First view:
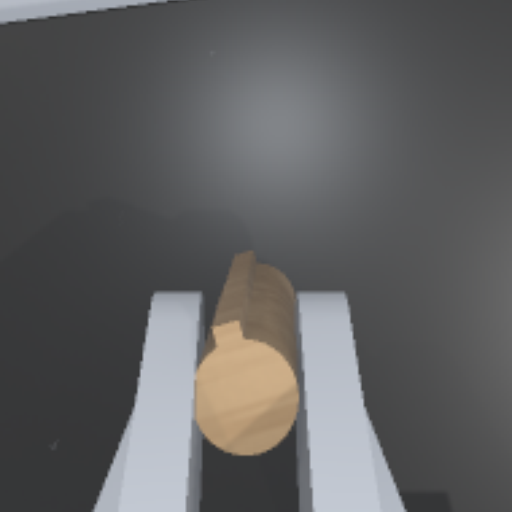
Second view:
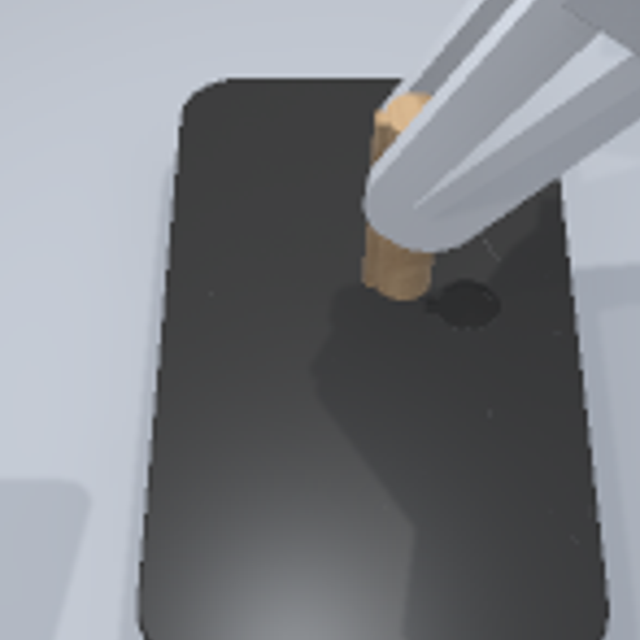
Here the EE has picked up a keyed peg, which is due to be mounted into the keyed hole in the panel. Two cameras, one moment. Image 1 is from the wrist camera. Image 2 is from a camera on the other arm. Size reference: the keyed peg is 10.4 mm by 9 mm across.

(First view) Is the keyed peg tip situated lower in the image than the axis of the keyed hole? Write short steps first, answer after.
Tip at (258,303), keyed hole at (234,397)
Gap along the axis ≈ 1.5 mm
Pushed straight in, it lands at (258,301)
Its miss has a component of 96.6 px toward the top of the picture
Scale that way ≈ 9.15 px/mm
Offset = 96.6 / 9.15 = 10.6 mm
So: no

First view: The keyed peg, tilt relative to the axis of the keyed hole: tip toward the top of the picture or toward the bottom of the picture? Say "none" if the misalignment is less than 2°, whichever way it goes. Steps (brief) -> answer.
Tip at (258,303)
30 mm back along its center line: (247,376)
If it were straight, that would be at (256,359)
The difference has a component of 16.5 px toward the bottom of the picture
At about 12.14 px/mm, that's 16.5 / 12.14 = 1.4 mm
Its back end leans asin(1.4 / 30) = 3° that way, so its tip points toward the top of the picture
So: up

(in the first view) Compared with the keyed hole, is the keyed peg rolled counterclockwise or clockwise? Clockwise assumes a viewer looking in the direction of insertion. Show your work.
Across its tip, its midline runs from (221,314) to (294,292)
Matched to the keyed hole, that would run from (220,308) to (295,298)
So it's rolled about 9° counterclockwise
So: counterclockwise

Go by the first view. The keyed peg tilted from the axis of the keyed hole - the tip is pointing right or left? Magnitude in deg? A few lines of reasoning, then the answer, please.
Tip at (258,303)
30 mm back along its center line: (247,376)
If it were straight, that would be at (256,359)
The difference has a component of 9.0 px left
At about 11.18 px/mm, that's 9.0 / 11.18 = 0.8 mm
Its back end leans asin(0.8 / 30) = 2° that way, so its tip points right
So: 2° right

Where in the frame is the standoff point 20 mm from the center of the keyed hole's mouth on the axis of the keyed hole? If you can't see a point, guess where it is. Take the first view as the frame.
(229,450)

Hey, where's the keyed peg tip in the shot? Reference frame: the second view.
(401,277)

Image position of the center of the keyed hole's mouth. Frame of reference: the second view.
(467,304)

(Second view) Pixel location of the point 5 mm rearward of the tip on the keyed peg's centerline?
(403,257)

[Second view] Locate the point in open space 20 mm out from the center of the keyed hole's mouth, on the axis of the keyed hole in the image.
(473,214)

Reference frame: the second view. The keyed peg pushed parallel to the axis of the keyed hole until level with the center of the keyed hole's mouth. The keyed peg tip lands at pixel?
(401,284)

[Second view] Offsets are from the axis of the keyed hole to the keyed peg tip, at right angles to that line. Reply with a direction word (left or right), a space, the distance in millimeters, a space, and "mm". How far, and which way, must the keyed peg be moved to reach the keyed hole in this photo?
right 10.4 mm

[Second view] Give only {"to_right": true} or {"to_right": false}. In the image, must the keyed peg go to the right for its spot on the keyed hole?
{"to_right": true}
